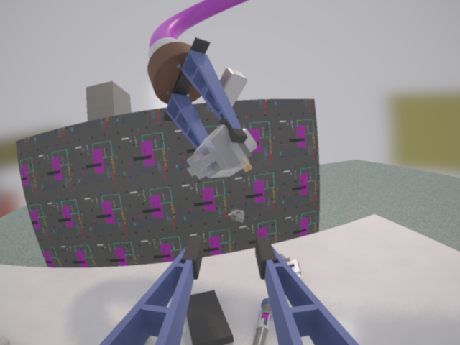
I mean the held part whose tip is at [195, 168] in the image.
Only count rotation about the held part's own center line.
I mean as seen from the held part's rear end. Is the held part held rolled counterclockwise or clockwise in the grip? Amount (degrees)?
19° counterclockwise

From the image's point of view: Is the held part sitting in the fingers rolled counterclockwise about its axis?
No
